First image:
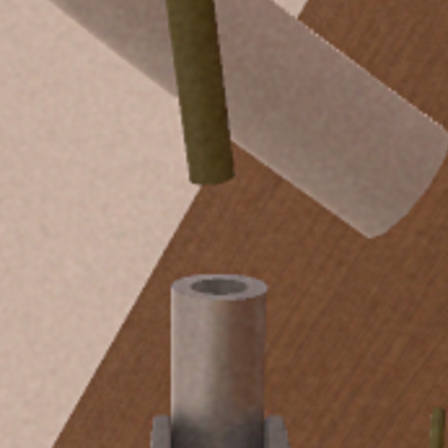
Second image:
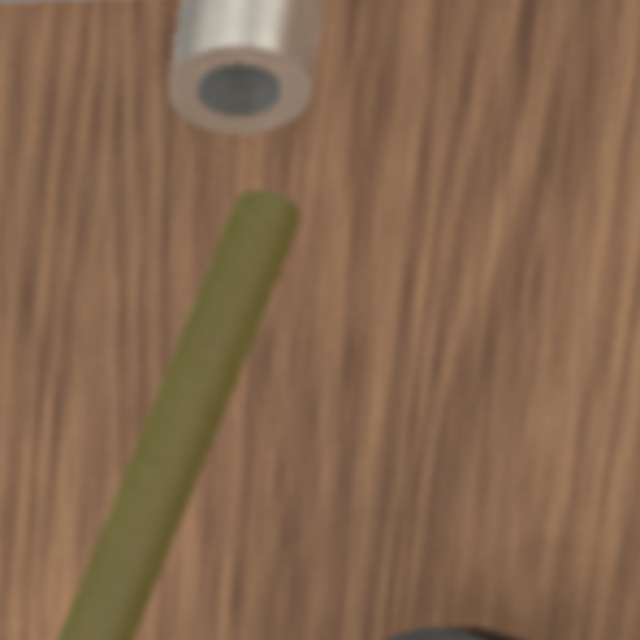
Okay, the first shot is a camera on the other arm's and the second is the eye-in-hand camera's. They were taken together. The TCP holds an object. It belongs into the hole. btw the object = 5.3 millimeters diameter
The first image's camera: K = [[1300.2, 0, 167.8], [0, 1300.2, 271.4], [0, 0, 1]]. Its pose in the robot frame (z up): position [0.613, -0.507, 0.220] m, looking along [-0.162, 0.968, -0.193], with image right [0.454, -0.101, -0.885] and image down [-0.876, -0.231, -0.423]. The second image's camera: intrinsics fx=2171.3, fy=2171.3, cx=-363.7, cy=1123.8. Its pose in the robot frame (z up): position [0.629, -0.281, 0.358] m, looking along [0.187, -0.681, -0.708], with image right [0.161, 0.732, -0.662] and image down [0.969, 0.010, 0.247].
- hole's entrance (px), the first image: (219, 286)
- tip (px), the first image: (212, 177)
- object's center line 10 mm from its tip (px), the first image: (201, 94)
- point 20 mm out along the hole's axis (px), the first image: (221, 113)
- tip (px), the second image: (267, 213)
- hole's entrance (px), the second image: (238, 90)
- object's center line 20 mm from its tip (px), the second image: (176, 439)
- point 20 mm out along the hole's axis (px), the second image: (200, 324)
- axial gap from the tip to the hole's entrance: 0.0119 m
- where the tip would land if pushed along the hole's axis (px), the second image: (289, 72)
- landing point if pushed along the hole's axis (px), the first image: (211, 276)
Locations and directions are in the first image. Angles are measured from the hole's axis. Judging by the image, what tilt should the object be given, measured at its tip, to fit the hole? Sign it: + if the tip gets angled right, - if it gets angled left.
-7°
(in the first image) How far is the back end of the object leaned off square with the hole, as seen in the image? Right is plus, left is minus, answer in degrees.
-7°
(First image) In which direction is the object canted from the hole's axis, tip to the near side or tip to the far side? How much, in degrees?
9° to the far side
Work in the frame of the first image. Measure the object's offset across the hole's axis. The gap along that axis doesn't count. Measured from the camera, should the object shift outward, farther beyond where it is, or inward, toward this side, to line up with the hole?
Inward
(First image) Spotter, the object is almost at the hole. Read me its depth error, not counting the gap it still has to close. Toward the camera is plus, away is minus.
-4.4 mm
